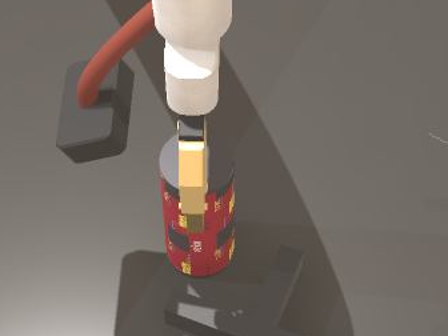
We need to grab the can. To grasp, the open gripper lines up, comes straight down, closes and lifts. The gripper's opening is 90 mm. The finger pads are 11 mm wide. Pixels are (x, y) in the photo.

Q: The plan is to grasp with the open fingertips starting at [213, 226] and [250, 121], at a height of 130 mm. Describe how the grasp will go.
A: It slips out as the fingers close.
